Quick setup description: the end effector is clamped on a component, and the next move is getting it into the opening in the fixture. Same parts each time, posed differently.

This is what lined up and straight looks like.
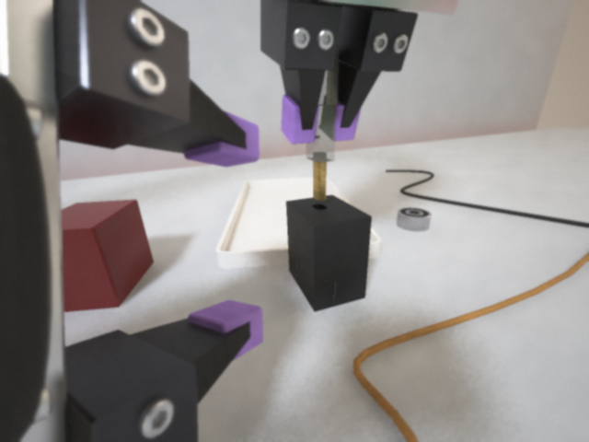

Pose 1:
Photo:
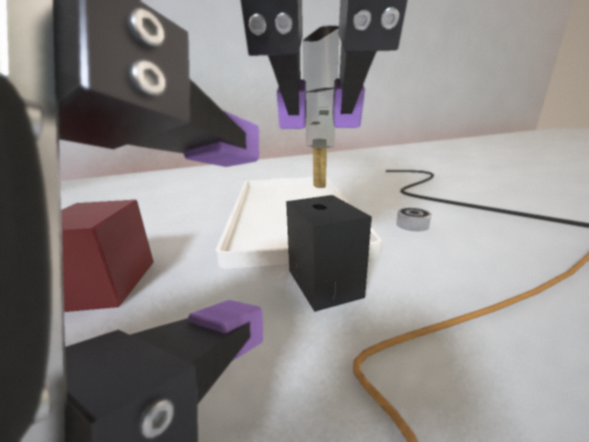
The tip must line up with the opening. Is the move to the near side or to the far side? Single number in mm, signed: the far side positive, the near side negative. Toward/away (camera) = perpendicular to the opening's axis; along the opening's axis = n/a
0

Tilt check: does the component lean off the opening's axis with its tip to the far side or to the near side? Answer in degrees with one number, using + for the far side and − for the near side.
0
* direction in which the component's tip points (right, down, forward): [0.03, 0.93, 0.37]

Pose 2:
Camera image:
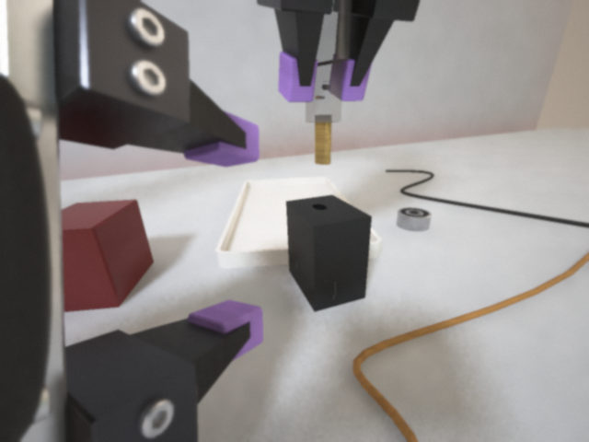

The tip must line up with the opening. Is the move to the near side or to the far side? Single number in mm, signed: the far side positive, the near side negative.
-4

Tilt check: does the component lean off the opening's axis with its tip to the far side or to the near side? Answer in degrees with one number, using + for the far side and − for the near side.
0
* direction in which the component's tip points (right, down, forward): [0.03, 0.92, 0.38]

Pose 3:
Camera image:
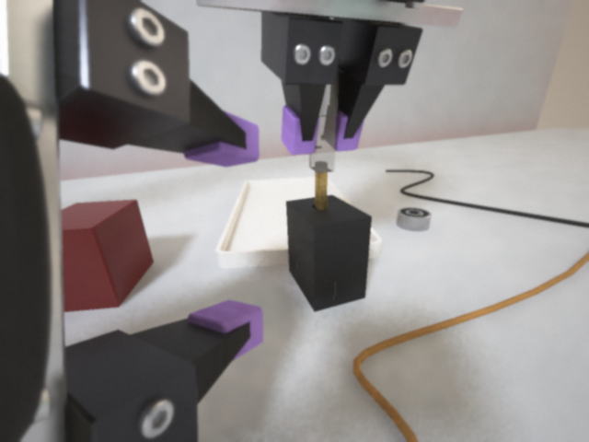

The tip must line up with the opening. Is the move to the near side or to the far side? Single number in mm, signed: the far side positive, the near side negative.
1

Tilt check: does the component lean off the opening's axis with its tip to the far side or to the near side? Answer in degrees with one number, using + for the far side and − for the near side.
0
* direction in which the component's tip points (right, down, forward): [0.03, 0.92, 0.38]

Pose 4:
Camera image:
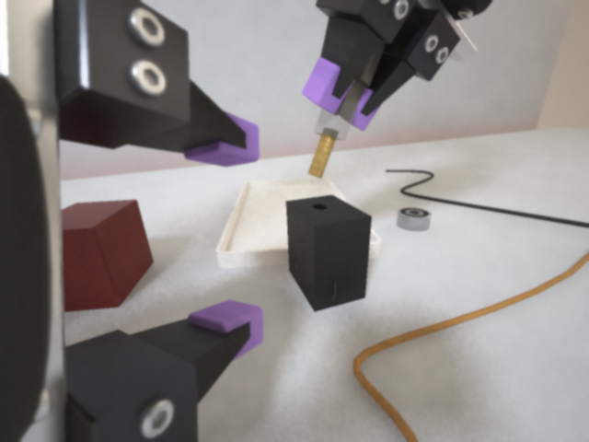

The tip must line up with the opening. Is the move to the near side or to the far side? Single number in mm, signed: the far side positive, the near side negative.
2

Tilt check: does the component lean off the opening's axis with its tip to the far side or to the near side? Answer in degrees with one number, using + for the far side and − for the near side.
-12
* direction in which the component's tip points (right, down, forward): [-0.33, 0.92, 0.19]
